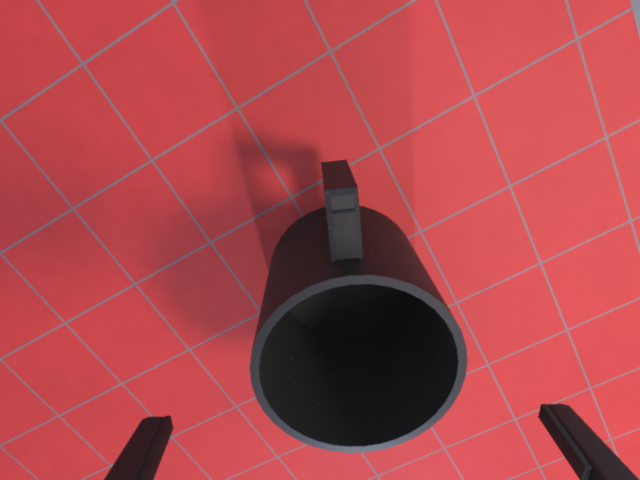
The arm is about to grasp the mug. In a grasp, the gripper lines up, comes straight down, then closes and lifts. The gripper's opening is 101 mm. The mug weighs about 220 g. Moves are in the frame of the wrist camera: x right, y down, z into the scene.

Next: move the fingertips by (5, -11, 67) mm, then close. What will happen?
It's held firmly, and lifts cleanly.
